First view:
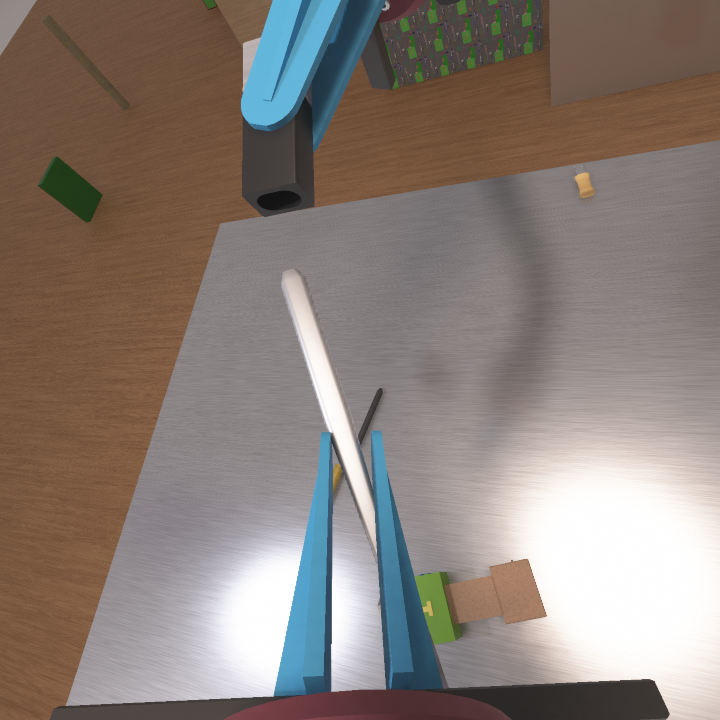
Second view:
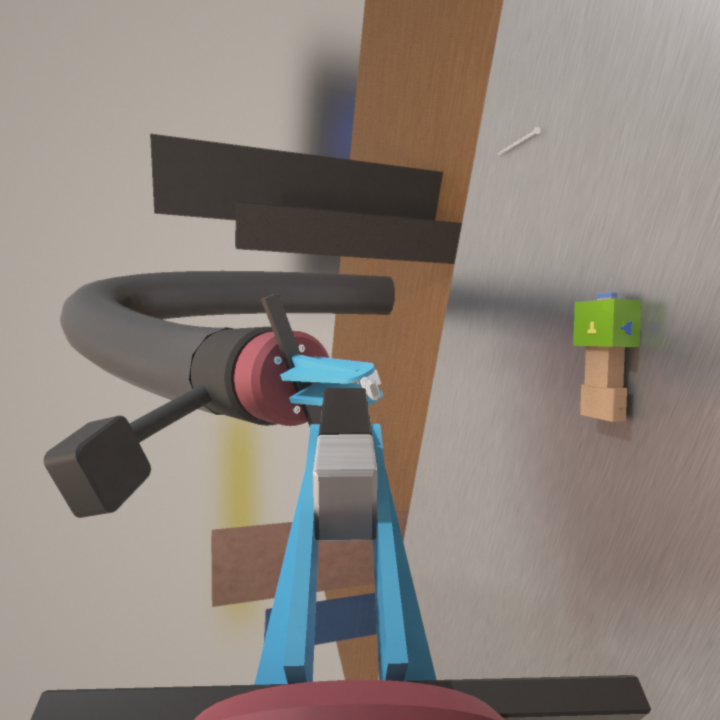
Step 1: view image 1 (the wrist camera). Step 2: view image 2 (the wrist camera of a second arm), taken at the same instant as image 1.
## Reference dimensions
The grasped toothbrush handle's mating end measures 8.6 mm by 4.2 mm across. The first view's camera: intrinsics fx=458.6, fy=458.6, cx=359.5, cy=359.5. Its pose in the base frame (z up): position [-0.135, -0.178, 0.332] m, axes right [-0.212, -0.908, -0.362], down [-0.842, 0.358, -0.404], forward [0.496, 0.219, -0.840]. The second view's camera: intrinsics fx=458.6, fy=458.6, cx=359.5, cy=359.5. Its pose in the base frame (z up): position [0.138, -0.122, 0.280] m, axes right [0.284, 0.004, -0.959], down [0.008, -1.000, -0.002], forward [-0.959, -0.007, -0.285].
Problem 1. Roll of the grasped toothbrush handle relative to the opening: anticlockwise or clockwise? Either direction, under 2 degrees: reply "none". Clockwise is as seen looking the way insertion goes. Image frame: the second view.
Clockwise
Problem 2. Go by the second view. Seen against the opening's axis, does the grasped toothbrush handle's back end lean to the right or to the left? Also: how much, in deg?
Left, 2 degrees
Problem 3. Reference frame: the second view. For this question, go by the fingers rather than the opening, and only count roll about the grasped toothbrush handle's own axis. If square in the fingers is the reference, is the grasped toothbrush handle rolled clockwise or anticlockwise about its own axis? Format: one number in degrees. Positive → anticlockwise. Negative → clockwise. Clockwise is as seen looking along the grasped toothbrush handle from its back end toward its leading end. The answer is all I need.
1
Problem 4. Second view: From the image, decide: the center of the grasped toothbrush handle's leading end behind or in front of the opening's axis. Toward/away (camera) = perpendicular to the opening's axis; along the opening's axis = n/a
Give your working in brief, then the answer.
The second view: leading end at x=374, y=390, opening at x=345, y=413
The first view: leading end at x=290, y=271, opening at x=279, y=200
Let g be the gap along the axis, d the offset away from the second view's camera, and s the offset to the right in the second view
s ≈ 11.3 mm
In the second view it looks 9.0 mm out along the axis: 0.38 g - 0.92 d + 0.09 s = 9.0
In the first view it looks 21.9 mm out along the axis: 0.86 g - 0.18 d + 0.48 s = 21.9
Solving: g = 19.0 mm, d = -0.8 mm
Answer: In front
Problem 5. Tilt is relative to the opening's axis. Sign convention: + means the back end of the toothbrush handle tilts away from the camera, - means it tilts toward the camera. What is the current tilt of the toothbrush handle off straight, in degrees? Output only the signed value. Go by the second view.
+17
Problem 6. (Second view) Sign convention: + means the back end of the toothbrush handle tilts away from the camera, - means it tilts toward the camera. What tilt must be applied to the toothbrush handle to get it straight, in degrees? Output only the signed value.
-17
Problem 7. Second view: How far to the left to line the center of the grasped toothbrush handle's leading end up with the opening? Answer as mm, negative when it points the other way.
11.3
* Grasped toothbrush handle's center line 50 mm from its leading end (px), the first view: x=336, y=412
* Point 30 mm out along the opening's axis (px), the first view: x=280, y=291
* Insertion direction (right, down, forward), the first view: [-0.05, -0.98, 0.20]
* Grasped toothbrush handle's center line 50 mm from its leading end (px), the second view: x=366, y=385
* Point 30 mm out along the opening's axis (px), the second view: x=345, y=385
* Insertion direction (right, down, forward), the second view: [0.03, 0.27, -0.96]
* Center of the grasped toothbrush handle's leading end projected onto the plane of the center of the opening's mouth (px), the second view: x=377, y=408
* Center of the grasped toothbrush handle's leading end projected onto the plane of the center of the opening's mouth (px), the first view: x=289, y=218
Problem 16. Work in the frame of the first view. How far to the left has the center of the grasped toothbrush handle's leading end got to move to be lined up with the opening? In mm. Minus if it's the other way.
3.1
